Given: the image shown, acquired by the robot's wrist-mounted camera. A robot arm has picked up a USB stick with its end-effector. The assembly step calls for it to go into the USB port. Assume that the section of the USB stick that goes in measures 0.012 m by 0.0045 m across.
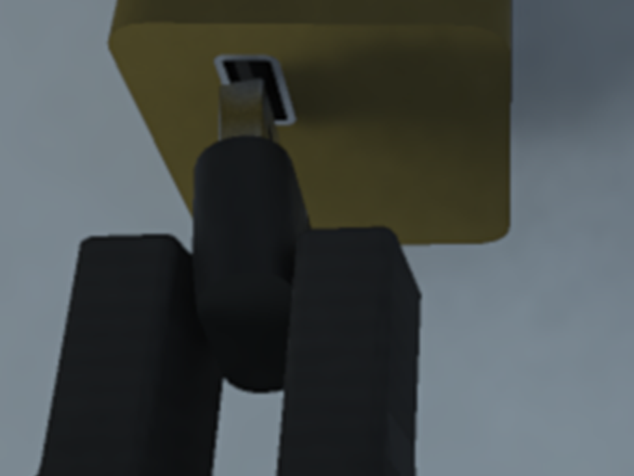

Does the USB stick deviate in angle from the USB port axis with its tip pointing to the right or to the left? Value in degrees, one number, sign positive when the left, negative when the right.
6

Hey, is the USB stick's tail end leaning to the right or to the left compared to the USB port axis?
right

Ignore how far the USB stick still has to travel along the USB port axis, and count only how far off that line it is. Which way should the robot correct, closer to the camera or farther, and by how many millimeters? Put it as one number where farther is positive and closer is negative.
-0.9 mm

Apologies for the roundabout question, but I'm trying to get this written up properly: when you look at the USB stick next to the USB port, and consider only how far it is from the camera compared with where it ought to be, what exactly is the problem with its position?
It's too far from the camera

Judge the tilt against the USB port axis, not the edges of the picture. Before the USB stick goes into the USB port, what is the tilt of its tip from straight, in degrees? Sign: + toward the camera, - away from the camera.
-20°

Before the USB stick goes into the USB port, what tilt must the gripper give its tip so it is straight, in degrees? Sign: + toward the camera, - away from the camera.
+20°

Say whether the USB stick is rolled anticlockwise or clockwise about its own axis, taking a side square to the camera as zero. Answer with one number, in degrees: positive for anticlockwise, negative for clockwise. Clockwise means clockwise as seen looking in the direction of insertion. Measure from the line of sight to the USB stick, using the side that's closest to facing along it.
12

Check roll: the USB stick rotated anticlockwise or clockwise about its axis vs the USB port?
anticlockwise
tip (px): (253, 123)
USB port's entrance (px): (256, 91)
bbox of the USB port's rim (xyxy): [220, 58, 289, 121]
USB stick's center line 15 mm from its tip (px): (255, 220)
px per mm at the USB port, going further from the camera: 4.8
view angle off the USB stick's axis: 40°
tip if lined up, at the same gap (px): (252, 118)
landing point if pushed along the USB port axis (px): (256, 95)
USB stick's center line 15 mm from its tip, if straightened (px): (235, 250)
